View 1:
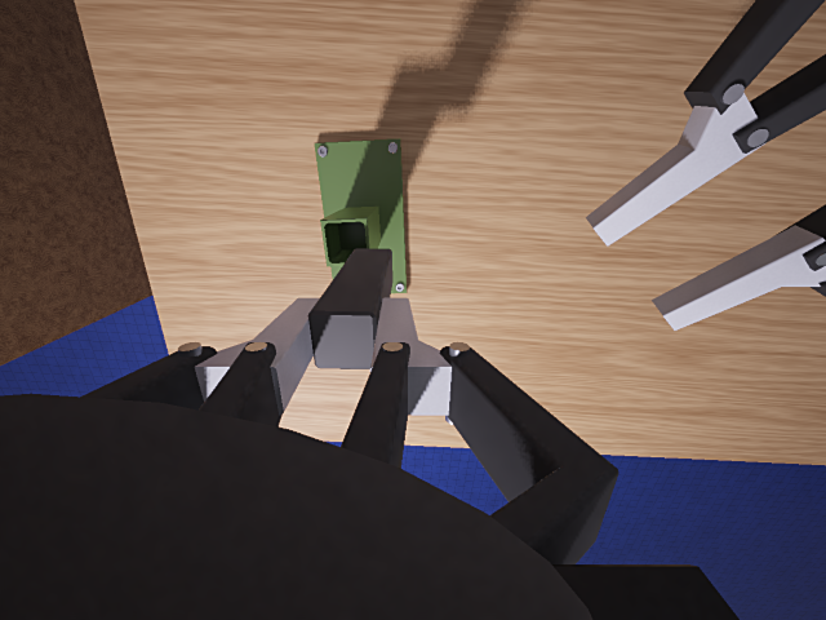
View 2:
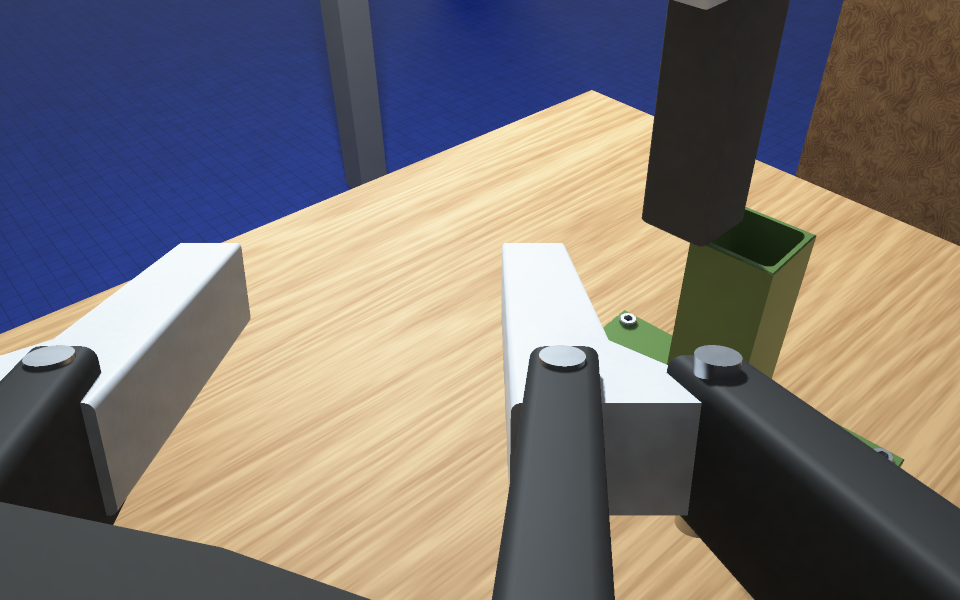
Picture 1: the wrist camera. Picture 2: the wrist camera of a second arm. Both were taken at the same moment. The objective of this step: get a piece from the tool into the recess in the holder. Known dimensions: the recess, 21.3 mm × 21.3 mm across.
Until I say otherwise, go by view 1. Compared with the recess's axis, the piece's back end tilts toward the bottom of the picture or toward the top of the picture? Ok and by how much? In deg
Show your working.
Tip at [373, 267]
50 mm back along its center line: [359, 302]
If it were straight, that would be at [362, 299]
The difference has a component of 3.4 px toward the bottom of the picture
At about 2.41 px/mm, that's 3.4 / 2.41 = 1.4 mm
Its back end leans asin(1.4 / 50) = 2° that way, so its tip points toward the top of the picture
Final answer: Down, 2°

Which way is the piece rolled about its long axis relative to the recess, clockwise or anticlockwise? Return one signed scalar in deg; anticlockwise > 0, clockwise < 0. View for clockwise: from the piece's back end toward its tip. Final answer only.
-3

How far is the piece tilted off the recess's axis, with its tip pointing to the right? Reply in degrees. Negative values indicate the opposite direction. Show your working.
Tip at [373, 267]
50 mm back along its center line: [359, 302]
If it were straight, that would be at [362, 299]
The difference has a component of 2.7 px to the left
At about 2.55 px/mm, that's 2.7 / 2.55 = 1.1 mm
Its back end leans asin(1.1 / 50) = 1° that way, so its tip points to the right
Final answer: 1

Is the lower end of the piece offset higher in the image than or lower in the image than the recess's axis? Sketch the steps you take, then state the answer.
Tip at [373, 267], recess at [346, 243]
Gap along the axis ≈ 6.4 mm
Pushed straight in, it lands at [374, 264]
Its miss has a component of 21.1 px toward the bottom of the picture
Scale that way ≈ 1.85 px/mm
Offset = 21.1 / 1.85 = 11.4 mm
Final answer: Lower
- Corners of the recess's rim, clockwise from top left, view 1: [323, 223], [364, 221], [367, 262], [329, 263]
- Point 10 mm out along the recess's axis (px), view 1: [342, 246]
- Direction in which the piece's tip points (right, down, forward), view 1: [0.03, -0.43, 0.90]
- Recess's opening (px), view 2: [754, 236]
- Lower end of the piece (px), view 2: [691, 221]
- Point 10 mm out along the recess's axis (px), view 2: [761, 205]
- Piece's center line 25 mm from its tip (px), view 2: [706, 135]
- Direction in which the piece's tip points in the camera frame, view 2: [0.02, 0.80, 0.61]
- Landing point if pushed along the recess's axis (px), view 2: [687, 241]

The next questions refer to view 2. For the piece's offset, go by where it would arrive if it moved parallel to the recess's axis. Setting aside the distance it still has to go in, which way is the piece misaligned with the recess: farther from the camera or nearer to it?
Nearer
